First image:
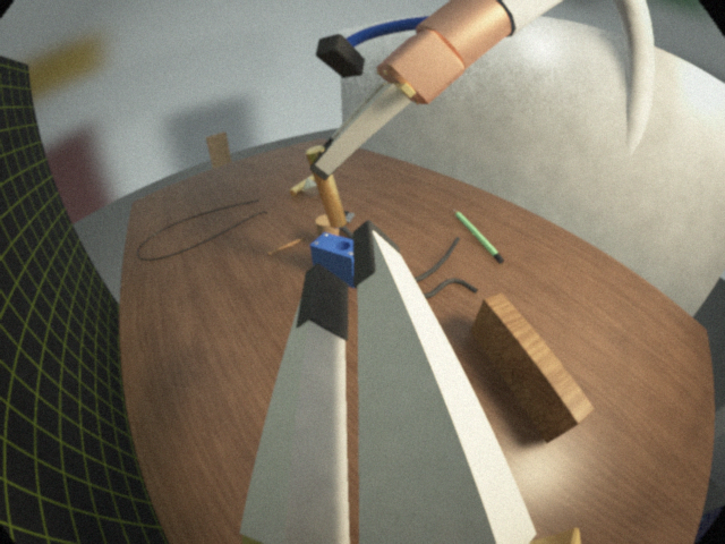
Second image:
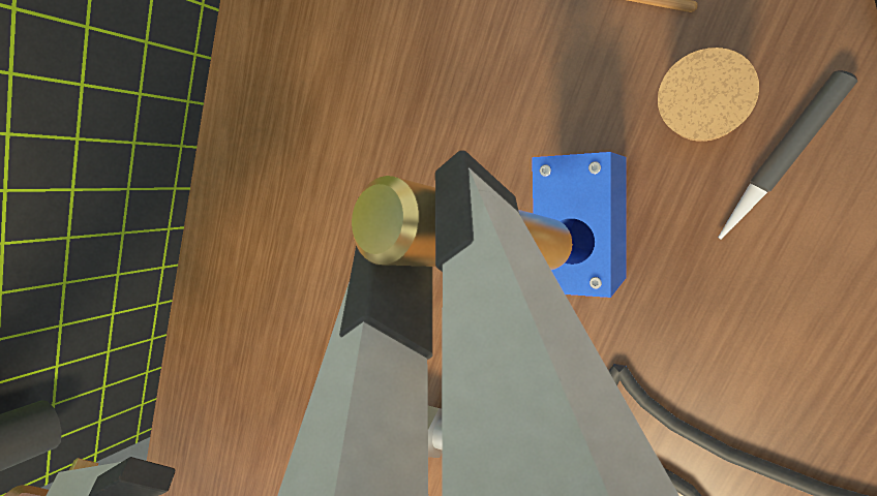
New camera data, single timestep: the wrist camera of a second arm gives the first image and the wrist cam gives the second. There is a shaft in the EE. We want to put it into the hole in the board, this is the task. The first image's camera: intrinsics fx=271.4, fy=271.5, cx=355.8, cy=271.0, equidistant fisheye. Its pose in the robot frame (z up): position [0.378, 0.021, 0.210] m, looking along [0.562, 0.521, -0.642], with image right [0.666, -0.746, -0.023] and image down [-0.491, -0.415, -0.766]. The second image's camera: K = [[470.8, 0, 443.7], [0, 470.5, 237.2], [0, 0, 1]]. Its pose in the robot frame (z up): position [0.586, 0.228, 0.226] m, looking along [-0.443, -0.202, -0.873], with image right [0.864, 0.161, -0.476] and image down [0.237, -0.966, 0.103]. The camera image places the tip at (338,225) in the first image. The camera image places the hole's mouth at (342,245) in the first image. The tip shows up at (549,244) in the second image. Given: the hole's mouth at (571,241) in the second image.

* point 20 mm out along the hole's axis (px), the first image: (341,230)
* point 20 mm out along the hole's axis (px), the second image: (557,247)
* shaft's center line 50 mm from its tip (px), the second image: (471,233)
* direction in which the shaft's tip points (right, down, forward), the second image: [0.58, 0.07, 0.81]
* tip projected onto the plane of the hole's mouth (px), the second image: (567,236)
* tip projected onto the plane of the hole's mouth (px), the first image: (340,245)
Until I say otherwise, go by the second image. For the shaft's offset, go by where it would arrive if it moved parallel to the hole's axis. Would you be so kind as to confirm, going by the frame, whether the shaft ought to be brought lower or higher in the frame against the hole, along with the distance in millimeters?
Lower, 1.8 mm
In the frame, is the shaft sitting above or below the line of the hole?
Above
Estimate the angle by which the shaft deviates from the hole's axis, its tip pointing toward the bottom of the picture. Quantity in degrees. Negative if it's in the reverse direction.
9.5
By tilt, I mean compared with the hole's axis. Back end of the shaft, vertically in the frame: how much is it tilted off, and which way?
9.5°, up
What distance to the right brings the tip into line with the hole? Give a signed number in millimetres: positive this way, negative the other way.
1.2
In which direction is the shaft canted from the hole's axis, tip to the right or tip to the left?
right
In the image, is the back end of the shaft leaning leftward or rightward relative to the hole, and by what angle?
Leftward, 7.3°
